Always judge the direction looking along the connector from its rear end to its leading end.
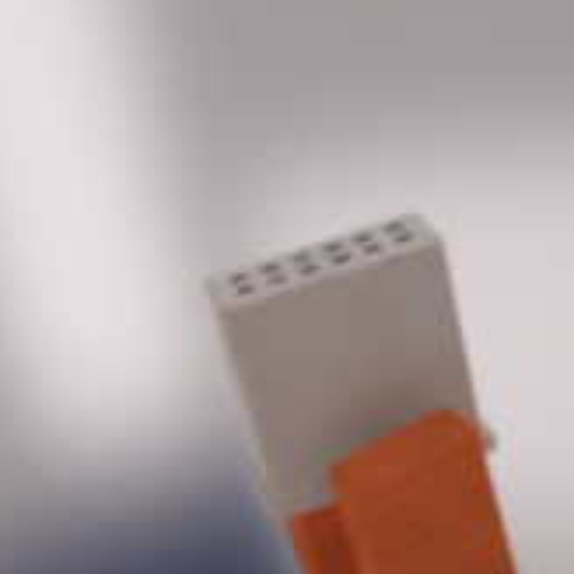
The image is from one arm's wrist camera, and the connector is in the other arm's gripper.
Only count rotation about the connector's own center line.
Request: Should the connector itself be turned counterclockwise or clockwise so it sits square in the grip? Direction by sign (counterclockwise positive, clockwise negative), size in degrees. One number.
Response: -14
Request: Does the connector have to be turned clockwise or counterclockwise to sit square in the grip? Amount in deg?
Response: Clockwise, 14°
